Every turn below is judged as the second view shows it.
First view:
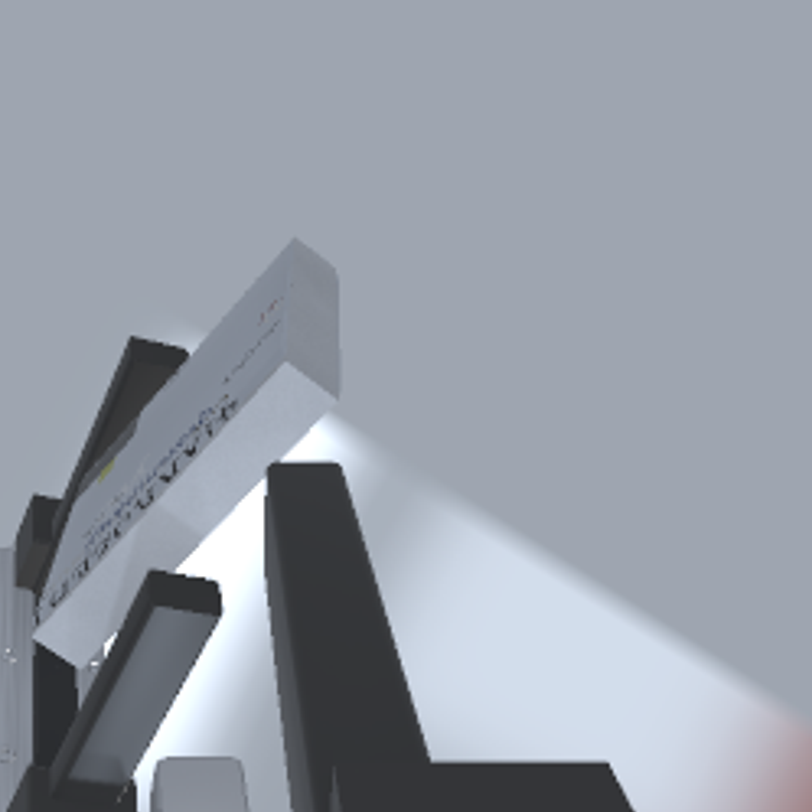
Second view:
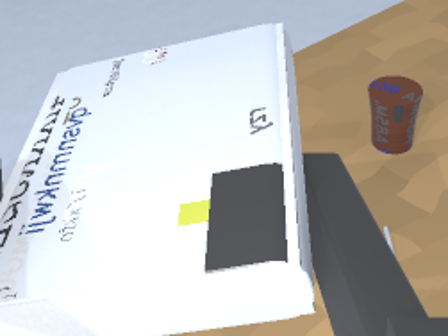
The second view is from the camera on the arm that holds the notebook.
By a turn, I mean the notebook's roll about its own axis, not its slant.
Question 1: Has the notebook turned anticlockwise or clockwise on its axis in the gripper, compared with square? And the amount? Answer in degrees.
Anticlockwise, 17°

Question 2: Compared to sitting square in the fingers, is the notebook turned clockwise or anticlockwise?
Anticlockwise
